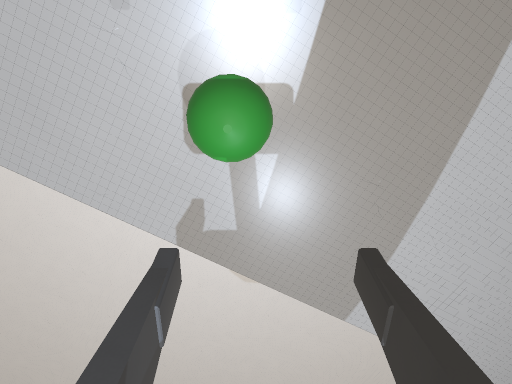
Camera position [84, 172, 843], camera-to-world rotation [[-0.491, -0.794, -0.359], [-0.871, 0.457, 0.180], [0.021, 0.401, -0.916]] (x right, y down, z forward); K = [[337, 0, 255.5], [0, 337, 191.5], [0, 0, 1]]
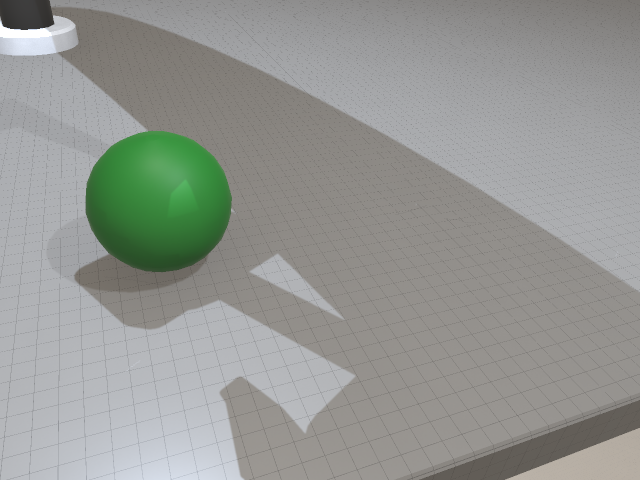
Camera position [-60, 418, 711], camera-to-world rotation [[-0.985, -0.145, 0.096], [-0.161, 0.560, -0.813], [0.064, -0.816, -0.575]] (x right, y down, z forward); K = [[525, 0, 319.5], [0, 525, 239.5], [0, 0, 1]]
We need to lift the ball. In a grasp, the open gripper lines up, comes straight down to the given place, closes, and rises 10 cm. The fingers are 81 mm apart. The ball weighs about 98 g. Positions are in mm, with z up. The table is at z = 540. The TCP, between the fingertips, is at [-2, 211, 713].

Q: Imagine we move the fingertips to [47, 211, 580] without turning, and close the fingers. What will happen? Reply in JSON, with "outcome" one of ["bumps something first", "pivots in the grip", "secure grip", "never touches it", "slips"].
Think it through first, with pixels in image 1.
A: Open fingertips: [176, 116] and [281, 117]
Their height above the table: 40 mm
Way in: clear.
The fingers overlap it by 28 mm from their tips.
Width at the pads: 65 mm
Once gripped, the pads press on it about 10° from head-on.
Weight: about 98 g
Center of mass: [230, 119], 3 mm horizontally from the middle of where it's gripped
The pads can hold that.
Answer: {"outcome": "secure grip"}
